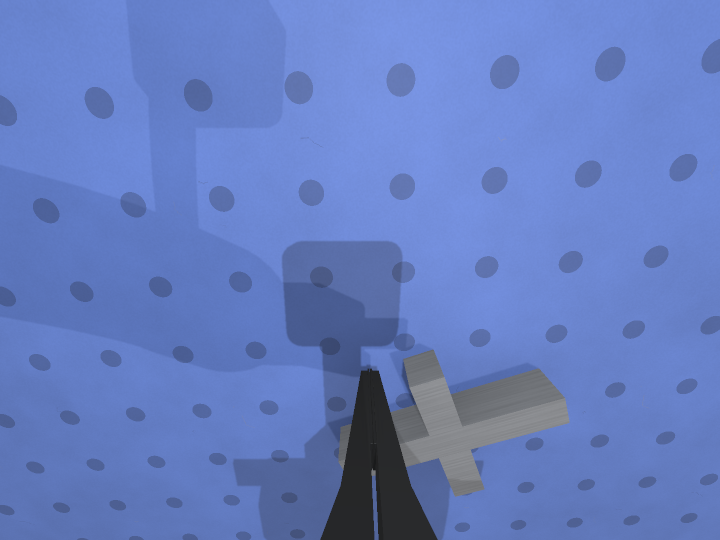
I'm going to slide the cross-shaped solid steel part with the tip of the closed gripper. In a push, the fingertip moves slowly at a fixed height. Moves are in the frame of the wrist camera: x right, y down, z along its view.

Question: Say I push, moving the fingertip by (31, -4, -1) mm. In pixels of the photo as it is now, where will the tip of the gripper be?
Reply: (437, 372)

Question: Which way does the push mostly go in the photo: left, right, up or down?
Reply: right

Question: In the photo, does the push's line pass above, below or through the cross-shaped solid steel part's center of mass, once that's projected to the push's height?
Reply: Above it

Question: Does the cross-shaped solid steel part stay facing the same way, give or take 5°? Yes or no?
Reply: No

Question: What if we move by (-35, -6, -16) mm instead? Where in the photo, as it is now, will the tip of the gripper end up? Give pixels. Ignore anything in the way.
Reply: (284, 379)
